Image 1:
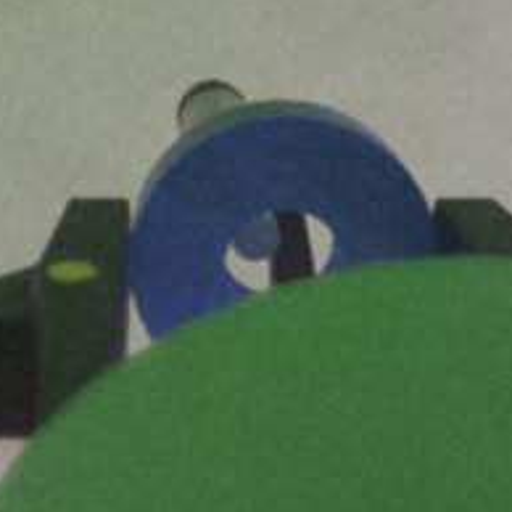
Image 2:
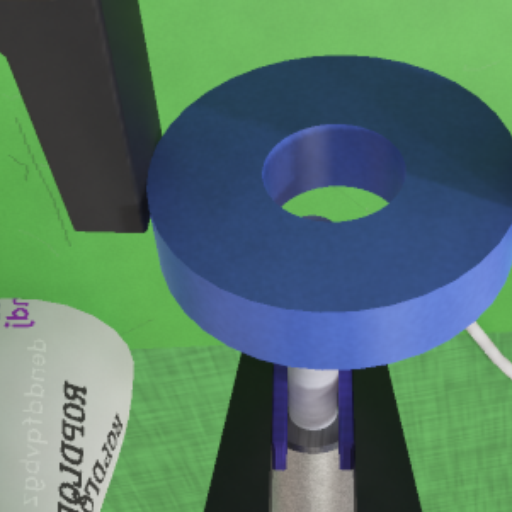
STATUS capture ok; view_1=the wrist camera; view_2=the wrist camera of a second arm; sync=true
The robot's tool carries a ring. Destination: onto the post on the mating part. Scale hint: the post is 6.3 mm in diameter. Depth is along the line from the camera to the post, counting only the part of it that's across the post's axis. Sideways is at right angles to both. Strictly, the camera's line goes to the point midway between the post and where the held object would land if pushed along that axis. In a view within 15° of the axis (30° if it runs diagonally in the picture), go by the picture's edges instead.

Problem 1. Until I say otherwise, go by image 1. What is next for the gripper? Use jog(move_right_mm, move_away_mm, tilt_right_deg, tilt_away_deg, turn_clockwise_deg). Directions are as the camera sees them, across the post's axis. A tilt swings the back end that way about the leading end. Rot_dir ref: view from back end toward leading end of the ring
jog(-2.3, -1.1, 2, 1, 0)
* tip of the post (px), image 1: (255, 238)
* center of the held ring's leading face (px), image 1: (276, 241)
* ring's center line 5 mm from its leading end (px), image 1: (280, 255)
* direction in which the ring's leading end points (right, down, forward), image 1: [0.00, -0.28, 0.96]
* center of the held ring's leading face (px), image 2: (335, 233)
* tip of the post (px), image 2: (312, 236)
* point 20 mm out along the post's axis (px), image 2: (311, 85)
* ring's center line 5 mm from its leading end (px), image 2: (334, 198)
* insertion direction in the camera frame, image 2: [0.00, 0.62, 0.78]
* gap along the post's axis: 0.8 mm
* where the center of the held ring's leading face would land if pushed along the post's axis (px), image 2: (335, 238)
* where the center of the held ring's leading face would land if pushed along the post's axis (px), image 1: (275, 239)
